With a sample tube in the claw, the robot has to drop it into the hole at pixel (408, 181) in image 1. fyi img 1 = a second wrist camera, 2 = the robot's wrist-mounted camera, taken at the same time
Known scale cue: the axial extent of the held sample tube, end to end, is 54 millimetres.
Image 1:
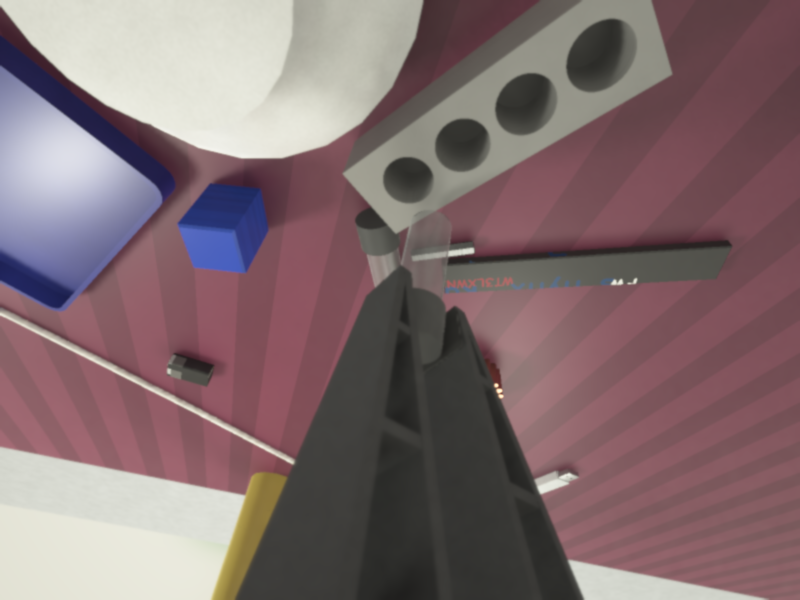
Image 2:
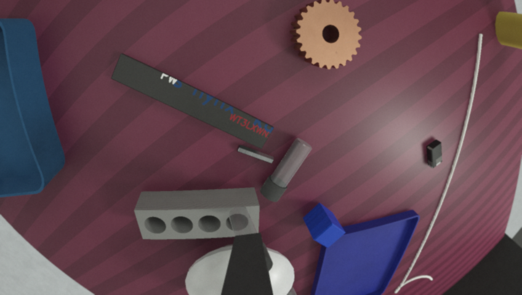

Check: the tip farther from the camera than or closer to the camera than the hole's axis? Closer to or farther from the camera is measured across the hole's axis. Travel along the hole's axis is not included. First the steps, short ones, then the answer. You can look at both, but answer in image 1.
Image 1: tip at (430, 225), hole at (408, 181)
Image 2: tip at (238, 213), hole at (237, 222)
Let g be the gap along the axis, d the offset away from image 1's camera, and s the offset to the right in image 1
s ≈ 9.7 mm
In image 1 it looks 14.1 mm out along the axis: 0.49 g + 0.87 d - 0.06 s = 14.1
In image 2 it looks -6.5 mm out along the axis: 0.66 g - 0.53 d - 0.54 s = -6.5
Solving: g = 8.0 mm, d = 12.4 mm
Answer: Farther
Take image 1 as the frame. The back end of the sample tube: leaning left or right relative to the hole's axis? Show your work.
Tip at (430, 225)
30 mm back along its center line: (420, 285)
If it were straight, that would be at (427, 280)
The difference has a component of 6.7 px left
At about 3.18 px/mm, that's 6.7 / 3.18 = 2.1 mm
Its back end leans asin(2.1 / 30) = 4° that way, so its tip points right
Answer: Left
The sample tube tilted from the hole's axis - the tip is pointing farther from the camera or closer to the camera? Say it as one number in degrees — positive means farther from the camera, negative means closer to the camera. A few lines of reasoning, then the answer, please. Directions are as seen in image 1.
Tip at (430, 225)
30 mm back along its center line: (420, 285)
If it were straight, that would be at (427, 280)
The difference has a component of 5.7 px farther from the camera
At about 2.34 px/mm, that's 5.7 / 2.34 = 2.4 mm
Its back end leans asin(2.4 / 30) = 5° that way, so its tip points closer to the camera
Answer: -5
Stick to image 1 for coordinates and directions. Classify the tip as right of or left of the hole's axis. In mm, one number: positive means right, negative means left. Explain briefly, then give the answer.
Tip at (430, 225), hole at (408, 181)
Gap along the axis ≈ 7.9 mm
Pushed straight in, it lands at (431, 213)
Its miss has a component of 26.4 px right
Scale that way ≈ 2.73 px/mm
Offset = 26.4 / 2.73 = 9.7 mm
Answer: +9.7
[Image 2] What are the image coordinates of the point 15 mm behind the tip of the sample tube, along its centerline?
(243, 226)
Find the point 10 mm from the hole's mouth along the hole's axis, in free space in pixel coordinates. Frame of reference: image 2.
(238, 230)
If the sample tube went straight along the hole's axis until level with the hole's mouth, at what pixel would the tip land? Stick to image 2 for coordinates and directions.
(237, 207)
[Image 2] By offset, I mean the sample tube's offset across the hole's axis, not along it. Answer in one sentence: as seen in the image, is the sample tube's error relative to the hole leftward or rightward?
Its error is rightward.
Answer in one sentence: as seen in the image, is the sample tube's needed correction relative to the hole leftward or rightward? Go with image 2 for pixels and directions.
Its needed correction is leftward.
